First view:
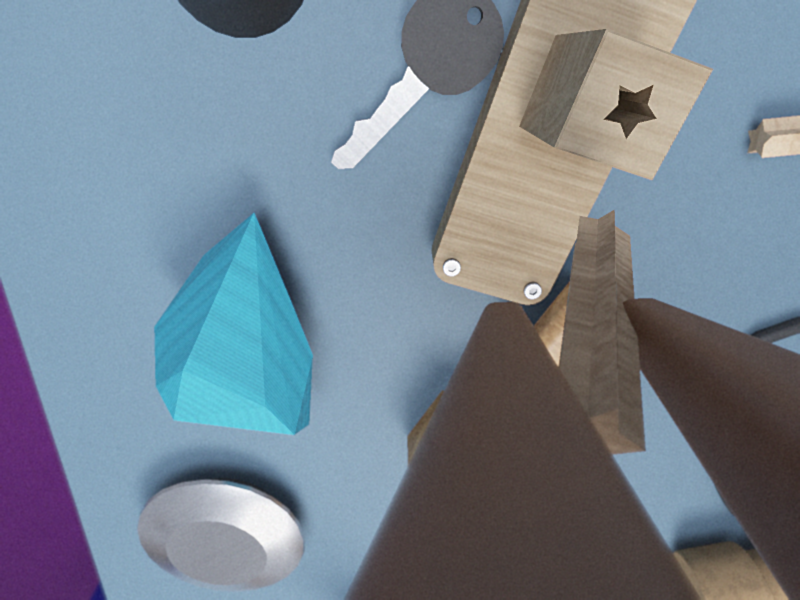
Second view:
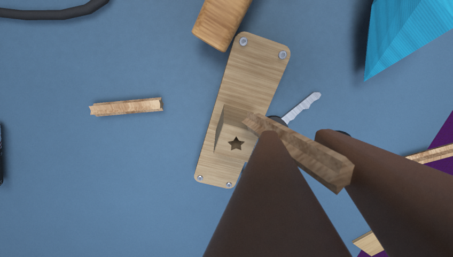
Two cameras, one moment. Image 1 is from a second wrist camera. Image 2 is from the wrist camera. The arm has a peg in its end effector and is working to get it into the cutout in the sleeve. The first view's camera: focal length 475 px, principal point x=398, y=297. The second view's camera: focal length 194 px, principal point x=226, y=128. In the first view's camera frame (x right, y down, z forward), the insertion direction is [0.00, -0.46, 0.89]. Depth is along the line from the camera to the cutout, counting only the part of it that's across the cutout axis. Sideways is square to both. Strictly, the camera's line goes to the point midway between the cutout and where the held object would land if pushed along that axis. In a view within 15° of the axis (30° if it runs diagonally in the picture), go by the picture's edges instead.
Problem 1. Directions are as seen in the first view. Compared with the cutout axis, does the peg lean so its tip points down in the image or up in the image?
Up
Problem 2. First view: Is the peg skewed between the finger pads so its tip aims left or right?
Right
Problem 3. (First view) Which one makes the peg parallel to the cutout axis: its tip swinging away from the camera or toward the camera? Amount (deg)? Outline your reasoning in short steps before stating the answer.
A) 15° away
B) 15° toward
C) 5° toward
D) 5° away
Tip at x=600, y=232
30 mm back along its center line: x=596, y=322
If it were straight, that would be at x=685, y=307
The difference has a component of 50.8 px toward the camera
At about 6.44 px/mm, that's 50.8 / 6.44 = 7.9 mm
Its tail end leans asin(7.9 / 30) = 15° that way, so its tip points away from the camera
Answer: B
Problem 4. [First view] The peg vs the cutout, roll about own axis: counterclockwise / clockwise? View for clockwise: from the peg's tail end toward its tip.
Counterclockwise
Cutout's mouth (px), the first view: x=631, y=109
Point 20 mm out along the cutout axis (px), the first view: x=688, y=123
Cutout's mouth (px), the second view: x=236, y=144
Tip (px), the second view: x=251, y=120
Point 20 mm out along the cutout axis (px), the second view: x=237, y=165
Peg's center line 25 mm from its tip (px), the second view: x=281, y=138
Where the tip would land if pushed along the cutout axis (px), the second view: x=248, y=111
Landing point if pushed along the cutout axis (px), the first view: x=580, y=214
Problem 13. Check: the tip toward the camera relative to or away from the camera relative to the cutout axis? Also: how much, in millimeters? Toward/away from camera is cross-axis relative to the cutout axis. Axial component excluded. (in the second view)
19.3 mm toward
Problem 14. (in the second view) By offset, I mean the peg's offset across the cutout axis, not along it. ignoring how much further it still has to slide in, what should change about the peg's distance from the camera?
make it farther
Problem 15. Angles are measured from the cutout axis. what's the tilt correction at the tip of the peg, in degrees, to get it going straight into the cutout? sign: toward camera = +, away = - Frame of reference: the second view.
+3°
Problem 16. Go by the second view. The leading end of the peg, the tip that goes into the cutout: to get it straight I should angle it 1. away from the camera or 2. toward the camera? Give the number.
2
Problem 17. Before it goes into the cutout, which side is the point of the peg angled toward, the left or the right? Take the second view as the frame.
It's angled toward the left.
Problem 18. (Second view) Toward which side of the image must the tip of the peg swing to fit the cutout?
Right
